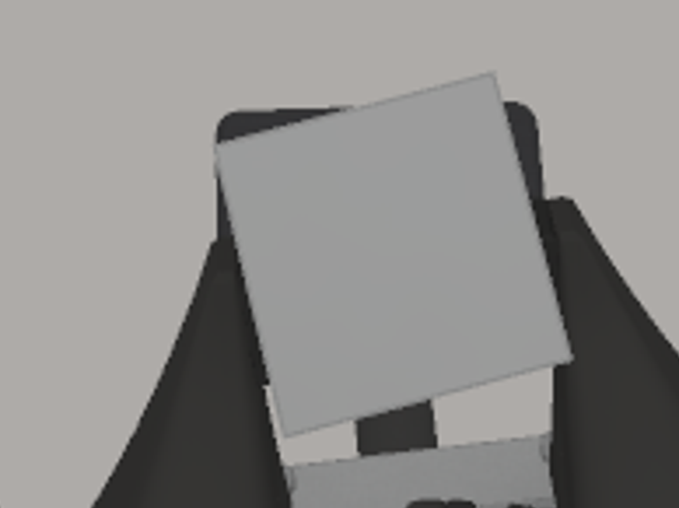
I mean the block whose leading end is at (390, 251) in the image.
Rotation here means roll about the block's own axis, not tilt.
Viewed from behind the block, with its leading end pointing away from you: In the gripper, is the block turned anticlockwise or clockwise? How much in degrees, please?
Clockwise, 8°

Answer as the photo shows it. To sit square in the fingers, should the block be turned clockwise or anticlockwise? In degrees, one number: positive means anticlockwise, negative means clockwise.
-8

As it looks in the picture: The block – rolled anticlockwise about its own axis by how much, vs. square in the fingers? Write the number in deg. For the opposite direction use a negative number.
8

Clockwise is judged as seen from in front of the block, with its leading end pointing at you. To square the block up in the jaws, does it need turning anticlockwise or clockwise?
Clockwise
